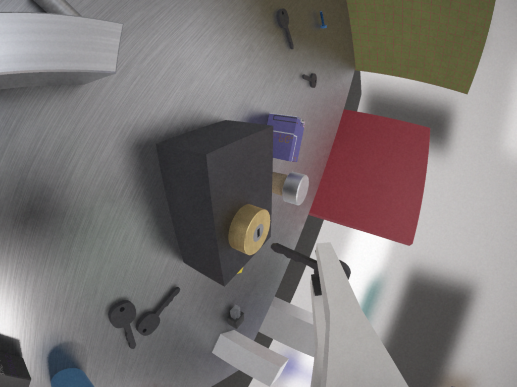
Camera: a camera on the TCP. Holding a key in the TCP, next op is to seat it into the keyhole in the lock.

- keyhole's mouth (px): (258, 232)
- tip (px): (271, 245)
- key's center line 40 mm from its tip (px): (333, 273)
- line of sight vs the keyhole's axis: 66 degrees
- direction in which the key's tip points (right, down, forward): [-0.84, -0.33, 0.42]
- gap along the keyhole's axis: 12 mm
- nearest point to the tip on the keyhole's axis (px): (275, 239)
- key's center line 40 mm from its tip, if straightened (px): (334, 269)
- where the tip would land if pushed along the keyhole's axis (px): (254, 238)
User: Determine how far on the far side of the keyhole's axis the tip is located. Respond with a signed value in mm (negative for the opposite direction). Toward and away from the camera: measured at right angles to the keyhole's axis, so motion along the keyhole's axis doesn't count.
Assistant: -2
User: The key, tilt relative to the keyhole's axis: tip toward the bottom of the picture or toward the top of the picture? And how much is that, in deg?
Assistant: up, 4 degrees
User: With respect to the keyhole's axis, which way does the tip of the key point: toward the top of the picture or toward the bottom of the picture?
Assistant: up
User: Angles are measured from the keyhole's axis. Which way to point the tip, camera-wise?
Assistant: Away from the camera.
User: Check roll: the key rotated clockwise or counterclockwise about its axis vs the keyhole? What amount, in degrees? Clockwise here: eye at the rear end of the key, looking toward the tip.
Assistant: Unclear from this view: somewhere between 37 degrees clockwise and 9 degrees counterclockwise. I'd look again from closer, or from another side.
